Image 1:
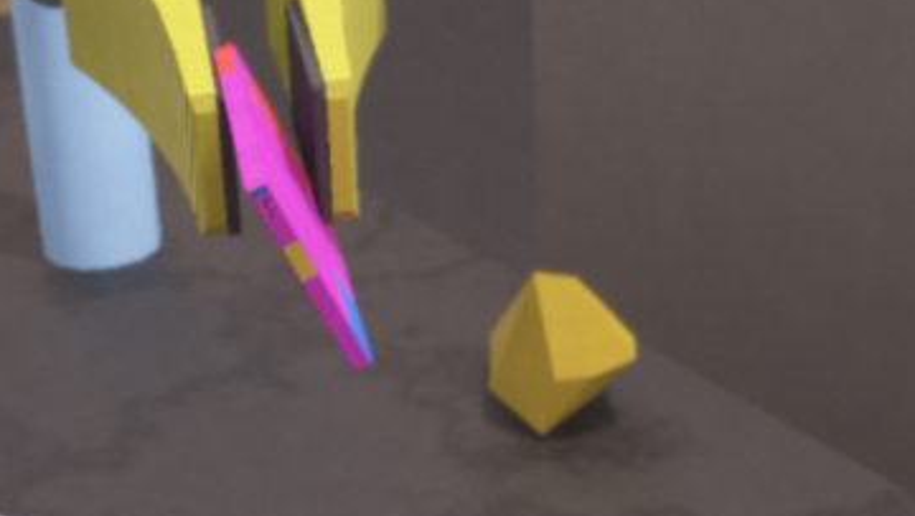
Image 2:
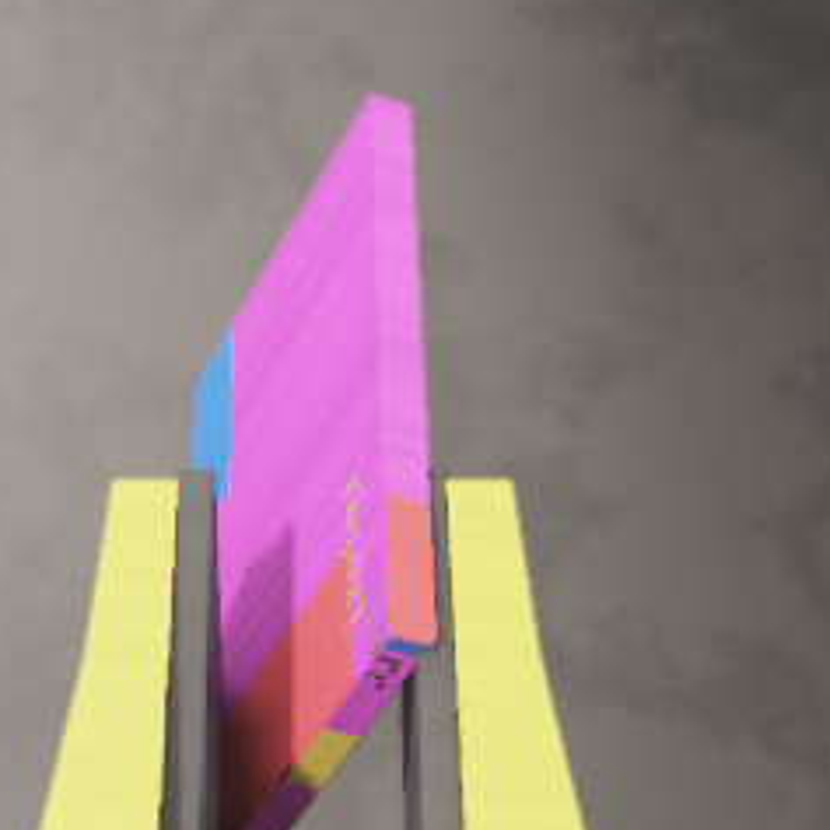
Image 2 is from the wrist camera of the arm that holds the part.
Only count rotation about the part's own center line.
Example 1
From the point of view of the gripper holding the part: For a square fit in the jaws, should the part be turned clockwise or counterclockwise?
counterclockwise
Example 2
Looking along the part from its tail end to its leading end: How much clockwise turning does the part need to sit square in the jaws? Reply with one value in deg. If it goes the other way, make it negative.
-23
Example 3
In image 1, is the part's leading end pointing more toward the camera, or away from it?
toward
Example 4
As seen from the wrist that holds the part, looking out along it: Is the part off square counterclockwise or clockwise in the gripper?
clockwise
